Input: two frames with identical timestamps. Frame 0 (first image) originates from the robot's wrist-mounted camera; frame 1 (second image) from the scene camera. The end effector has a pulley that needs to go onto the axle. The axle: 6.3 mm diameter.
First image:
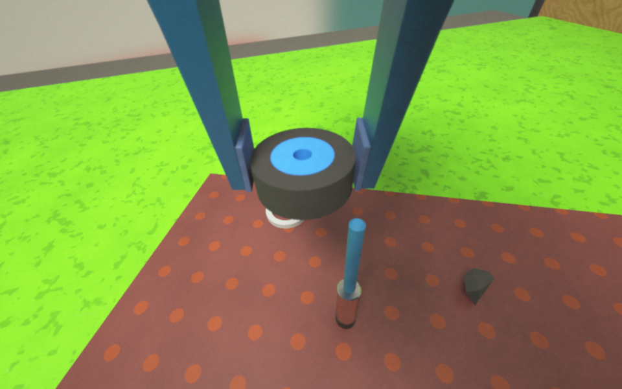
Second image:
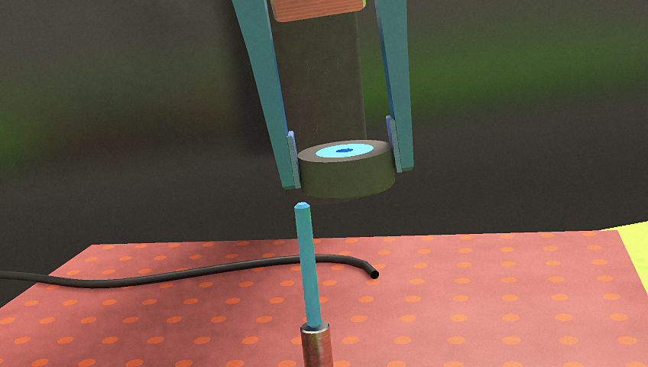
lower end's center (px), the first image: [304, 185]
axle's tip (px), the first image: [357, 222]
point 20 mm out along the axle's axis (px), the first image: [362, 182]
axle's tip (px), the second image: [301, 203]
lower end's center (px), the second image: [348, 186]
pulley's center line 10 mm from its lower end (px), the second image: [345, 161]
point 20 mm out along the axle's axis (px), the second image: [296, 155]
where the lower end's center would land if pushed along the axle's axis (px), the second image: [350, 207]
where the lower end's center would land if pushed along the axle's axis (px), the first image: [305, 200]

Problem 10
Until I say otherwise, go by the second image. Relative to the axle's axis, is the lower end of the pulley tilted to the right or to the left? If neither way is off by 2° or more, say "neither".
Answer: neither

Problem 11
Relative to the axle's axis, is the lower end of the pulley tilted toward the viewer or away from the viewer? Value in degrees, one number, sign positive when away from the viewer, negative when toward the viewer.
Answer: 1

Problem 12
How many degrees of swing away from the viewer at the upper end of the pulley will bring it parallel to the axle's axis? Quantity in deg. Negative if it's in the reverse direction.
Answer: 1

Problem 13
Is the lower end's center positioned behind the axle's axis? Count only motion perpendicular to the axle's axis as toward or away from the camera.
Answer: no

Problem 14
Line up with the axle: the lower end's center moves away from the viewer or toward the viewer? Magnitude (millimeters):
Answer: away, 12.7 mm

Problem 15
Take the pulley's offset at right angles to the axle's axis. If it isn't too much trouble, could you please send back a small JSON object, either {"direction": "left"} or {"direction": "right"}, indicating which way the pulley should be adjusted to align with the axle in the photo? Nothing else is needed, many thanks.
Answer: {"direction": "left"}

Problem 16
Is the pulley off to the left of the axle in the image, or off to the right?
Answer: It's off to the right.

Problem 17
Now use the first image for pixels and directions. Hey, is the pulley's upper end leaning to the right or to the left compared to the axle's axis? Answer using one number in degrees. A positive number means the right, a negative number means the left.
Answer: 1
